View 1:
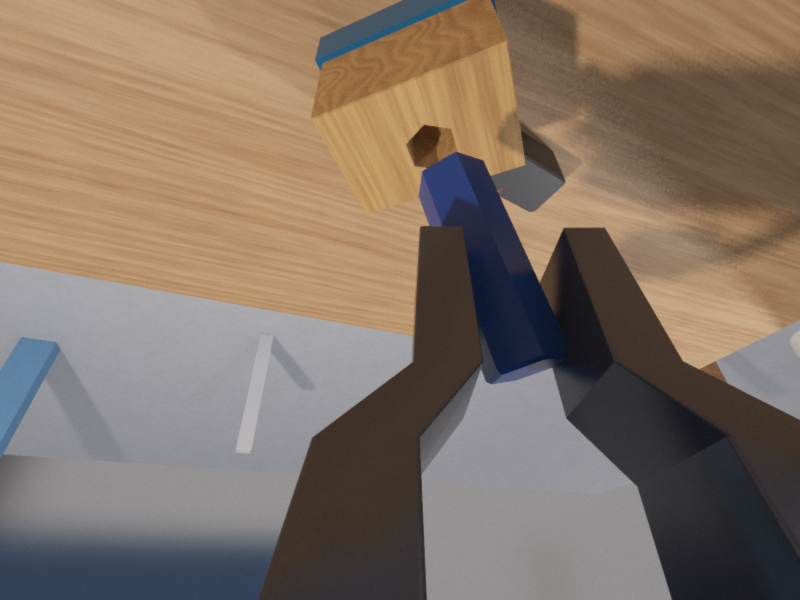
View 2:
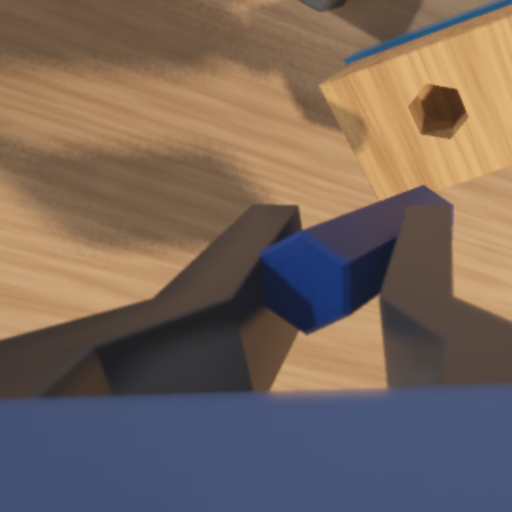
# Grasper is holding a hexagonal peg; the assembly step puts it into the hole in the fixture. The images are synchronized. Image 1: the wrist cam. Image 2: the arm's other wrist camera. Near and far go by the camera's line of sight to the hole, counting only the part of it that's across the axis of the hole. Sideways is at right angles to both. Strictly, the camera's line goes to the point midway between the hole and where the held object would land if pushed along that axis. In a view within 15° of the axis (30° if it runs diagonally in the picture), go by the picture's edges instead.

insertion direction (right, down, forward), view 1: [-0.02, -0.81, 0.59]
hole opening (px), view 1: (432, 148)
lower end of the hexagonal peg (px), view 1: (448, 176)
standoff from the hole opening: 36.0 mm
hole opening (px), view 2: (438, 112)

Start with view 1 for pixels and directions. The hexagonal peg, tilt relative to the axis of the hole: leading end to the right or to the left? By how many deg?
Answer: left, 12 degrees
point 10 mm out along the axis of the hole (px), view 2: (434, 121)
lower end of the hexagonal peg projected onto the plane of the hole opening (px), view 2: (439, 166)
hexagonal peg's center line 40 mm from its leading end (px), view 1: (514, 336)
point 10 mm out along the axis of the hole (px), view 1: (434, 167)
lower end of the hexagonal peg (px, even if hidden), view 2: (424, 219)
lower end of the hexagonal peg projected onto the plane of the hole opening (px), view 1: (437, 97)

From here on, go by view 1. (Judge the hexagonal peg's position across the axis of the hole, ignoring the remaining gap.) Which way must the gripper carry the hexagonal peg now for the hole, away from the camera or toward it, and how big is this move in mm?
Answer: Away from the camera, 15.5 mm.

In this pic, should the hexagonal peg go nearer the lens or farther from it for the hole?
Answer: Farther

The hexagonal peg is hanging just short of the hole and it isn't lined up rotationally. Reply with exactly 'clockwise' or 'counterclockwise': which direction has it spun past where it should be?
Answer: clockwise

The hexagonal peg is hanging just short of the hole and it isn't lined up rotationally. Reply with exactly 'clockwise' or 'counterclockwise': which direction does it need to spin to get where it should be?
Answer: counterclockwise

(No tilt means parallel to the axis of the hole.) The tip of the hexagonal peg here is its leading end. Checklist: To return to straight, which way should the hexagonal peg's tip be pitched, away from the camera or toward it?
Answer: The tip should be pitched 15° away from the camera.

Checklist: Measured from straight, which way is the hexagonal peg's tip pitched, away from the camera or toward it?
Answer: The tip is pitched 15° toward the camera.
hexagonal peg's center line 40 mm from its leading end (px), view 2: (328, 271)
